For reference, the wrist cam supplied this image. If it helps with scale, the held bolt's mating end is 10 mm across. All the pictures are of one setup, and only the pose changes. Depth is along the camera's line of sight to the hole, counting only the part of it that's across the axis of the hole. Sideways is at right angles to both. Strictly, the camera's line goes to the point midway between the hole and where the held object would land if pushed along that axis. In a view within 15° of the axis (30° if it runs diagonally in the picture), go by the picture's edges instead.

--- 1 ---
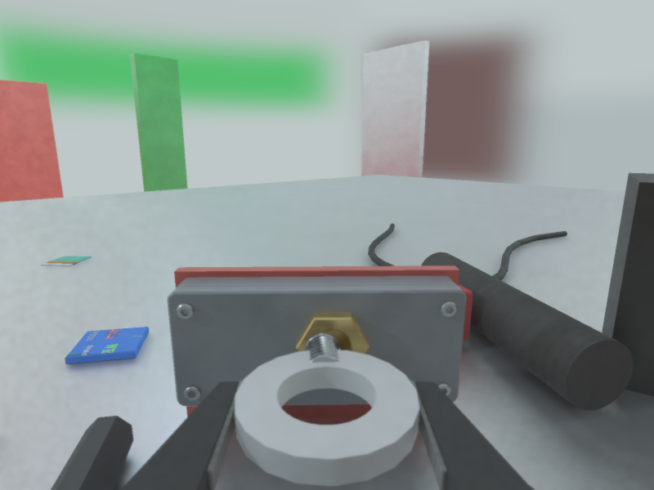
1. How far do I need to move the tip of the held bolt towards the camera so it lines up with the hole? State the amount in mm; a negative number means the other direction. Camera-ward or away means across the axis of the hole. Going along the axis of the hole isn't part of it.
-1
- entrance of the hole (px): (332,348)
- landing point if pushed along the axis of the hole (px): (322,346)

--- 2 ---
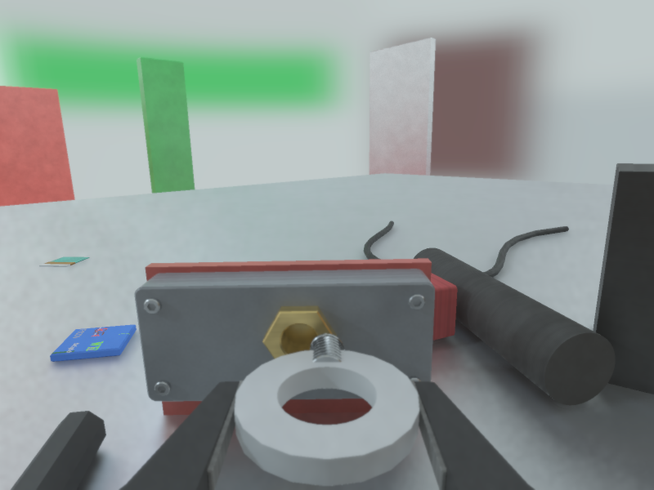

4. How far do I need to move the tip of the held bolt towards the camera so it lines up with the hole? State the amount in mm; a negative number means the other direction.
+1
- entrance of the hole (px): (299,342)
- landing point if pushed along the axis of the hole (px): (327,347)

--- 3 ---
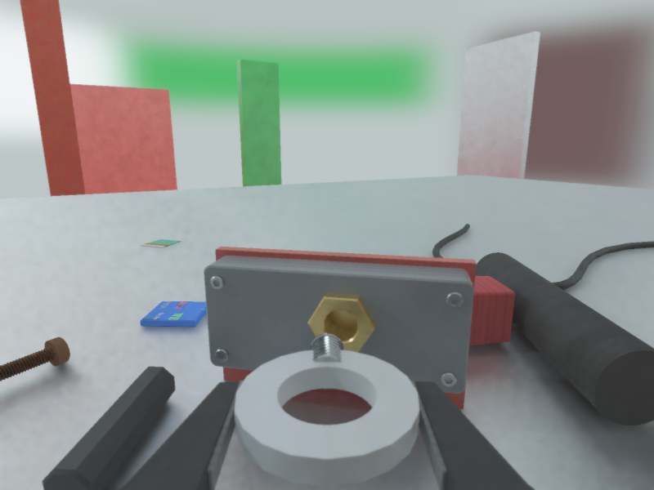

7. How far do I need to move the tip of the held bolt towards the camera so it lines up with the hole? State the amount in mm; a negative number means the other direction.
+2
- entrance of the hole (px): (340,326)
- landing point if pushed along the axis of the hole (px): (335,330)
